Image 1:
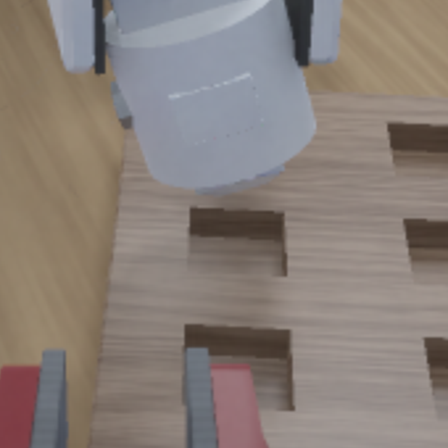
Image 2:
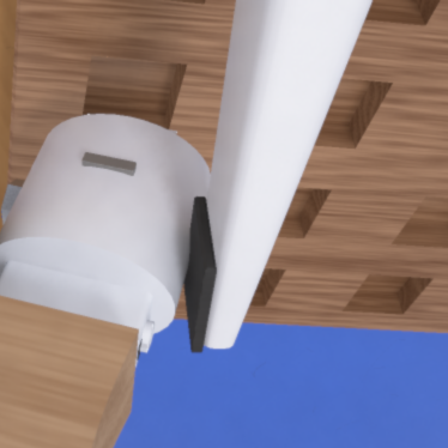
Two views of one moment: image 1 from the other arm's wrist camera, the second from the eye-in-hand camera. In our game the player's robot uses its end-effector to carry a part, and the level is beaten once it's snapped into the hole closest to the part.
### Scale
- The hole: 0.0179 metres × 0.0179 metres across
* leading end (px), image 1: (241, 176)
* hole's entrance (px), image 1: (237, 240)
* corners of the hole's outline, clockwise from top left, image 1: (189, 207), (284, 212), (287, 276), (187, 271)
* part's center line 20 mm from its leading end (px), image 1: (212, 84)
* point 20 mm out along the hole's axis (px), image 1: (244, 154)
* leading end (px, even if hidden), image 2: (135, 141)
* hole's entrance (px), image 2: (131, 97)
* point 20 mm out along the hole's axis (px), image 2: (136, 174)
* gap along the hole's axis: 13.6 mm
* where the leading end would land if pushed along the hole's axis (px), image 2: (132, 89)
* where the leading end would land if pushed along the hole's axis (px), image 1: (236, 234)

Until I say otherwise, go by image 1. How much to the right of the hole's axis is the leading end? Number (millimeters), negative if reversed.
-0.3

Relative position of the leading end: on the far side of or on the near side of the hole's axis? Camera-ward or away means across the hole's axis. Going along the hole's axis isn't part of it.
far side

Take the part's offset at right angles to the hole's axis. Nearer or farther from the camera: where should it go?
nearer

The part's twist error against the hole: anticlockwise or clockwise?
The twist error is anticlockwise.

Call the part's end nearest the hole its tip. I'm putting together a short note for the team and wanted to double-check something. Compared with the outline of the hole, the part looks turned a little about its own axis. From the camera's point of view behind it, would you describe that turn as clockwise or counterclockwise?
Counterclockwise

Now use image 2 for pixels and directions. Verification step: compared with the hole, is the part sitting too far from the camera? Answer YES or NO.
NO

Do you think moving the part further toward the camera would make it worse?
Yes
